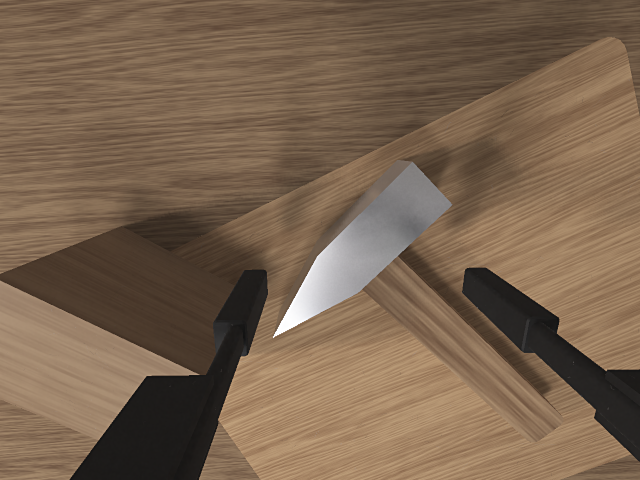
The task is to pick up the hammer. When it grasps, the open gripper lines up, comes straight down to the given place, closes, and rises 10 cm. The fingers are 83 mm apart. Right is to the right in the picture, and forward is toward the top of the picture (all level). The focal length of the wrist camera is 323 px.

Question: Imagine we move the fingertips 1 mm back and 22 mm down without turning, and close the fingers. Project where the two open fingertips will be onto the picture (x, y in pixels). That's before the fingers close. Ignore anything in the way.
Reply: (273, 266) and (442, 265)

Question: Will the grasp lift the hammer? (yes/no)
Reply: no

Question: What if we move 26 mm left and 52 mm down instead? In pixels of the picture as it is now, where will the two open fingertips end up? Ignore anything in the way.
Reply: (234, 247) and (378, 246)

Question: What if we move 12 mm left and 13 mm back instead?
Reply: (241, 311) and (431, 309)

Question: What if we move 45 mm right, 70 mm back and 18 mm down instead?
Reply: (362, 390) and (516, 387)
